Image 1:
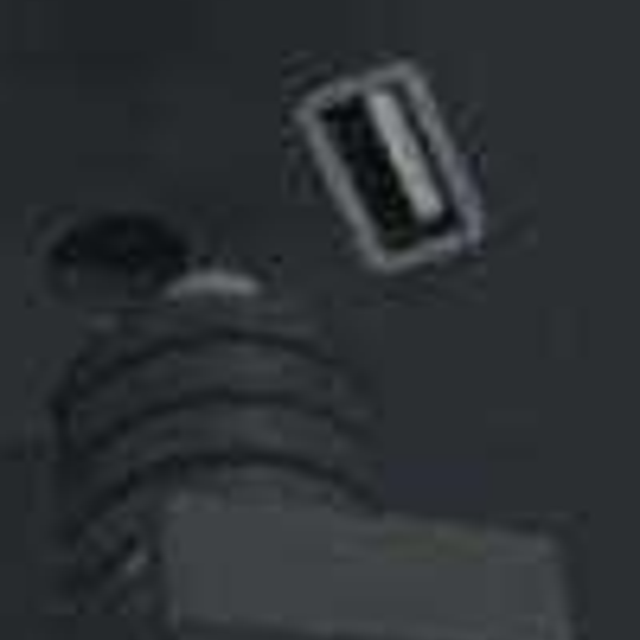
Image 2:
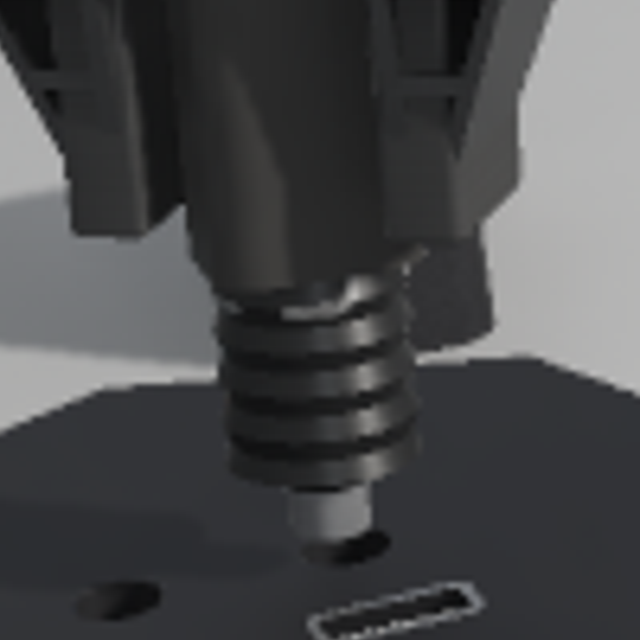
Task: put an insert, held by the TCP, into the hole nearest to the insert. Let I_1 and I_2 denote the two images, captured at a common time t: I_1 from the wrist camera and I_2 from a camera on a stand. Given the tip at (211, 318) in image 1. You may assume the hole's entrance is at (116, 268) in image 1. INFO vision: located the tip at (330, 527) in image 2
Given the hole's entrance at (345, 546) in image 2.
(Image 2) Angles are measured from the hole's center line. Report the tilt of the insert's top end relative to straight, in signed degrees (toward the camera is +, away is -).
-4°
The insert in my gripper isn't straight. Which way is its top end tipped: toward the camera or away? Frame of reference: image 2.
Away from the camera.
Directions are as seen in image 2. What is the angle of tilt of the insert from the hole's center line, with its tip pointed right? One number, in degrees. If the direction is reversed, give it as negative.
-3
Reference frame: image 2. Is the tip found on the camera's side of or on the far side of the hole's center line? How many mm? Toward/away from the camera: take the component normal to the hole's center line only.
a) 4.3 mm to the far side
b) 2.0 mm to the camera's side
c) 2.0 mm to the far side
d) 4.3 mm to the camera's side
d
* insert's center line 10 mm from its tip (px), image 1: (221, 464)
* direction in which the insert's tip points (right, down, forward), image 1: [-0.10, -0.56, 0.82]
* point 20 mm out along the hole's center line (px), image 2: (312, 325)
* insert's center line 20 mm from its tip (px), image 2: (310, 296)
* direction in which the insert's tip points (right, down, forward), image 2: [0.07, 0.93, 0.35]
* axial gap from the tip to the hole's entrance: 3.8 mm
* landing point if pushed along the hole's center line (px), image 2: (337, 568)
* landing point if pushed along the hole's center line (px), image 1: (201, 265)
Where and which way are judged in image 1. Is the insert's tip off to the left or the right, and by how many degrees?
The right, 4°
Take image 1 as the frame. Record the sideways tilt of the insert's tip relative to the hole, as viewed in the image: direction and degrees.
Right, 4°
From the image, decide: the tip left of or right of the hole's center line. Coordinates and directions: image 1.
right
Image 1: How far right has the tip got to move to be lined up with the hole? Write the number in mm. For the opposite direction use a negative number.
-4.3
